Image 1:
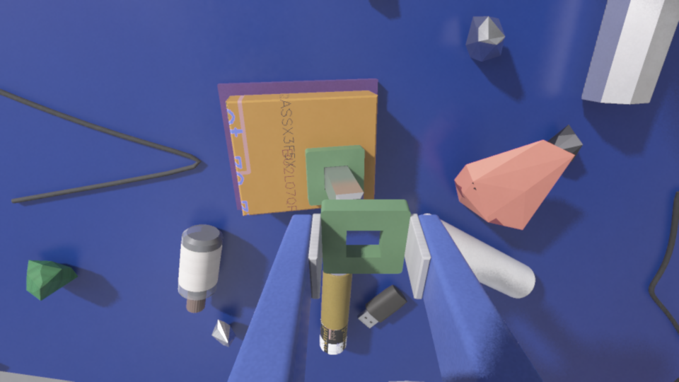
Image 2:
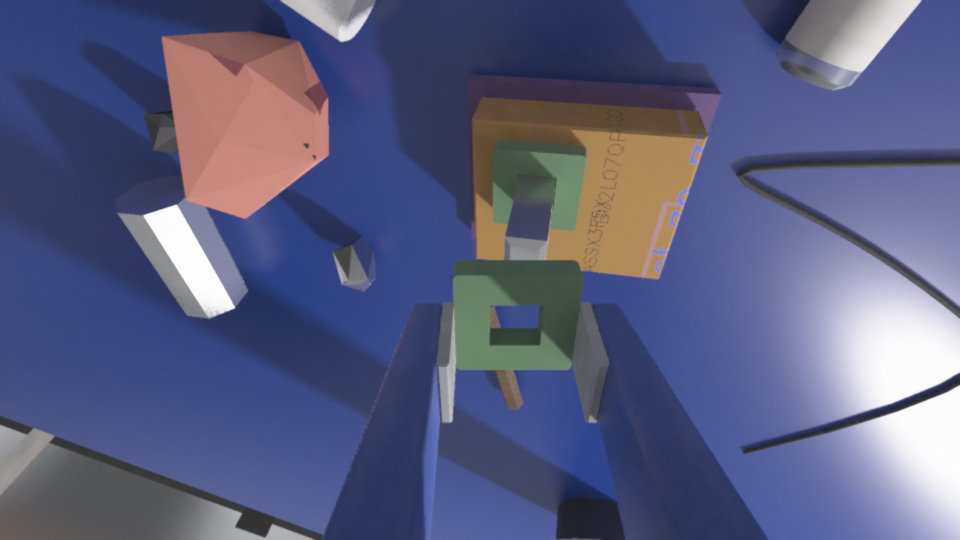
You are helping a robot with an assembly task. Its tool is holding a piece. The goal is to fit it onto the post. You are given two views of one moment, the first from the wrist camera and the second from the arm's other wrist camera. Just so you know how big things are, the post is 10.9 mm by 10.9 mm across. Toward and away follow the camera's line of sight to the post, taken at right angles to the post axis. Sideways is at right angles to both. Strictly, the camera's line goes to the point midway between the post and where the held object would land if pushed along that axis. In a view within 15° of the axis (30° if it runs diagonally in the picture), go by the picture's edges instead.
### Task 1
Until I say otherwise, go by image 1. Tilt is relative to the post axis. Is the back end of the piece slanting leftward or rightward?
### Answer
It slants leftward.
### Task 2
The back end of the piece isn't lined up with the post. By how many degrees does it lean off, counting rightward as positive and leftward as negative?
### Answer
-13°
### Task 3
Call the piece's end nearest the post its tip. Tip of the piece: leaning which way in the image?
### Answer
Right
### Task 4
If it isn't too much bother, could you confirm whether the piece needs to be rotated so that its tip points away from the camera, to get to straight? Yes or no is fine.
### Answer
Yes
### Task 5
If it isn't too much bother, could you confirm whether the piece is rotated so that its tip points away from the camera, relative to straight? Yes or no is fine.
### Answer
No
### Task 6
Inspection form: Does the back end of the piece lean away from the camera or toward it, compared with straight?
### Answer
The back end leans 4° away from the camera.
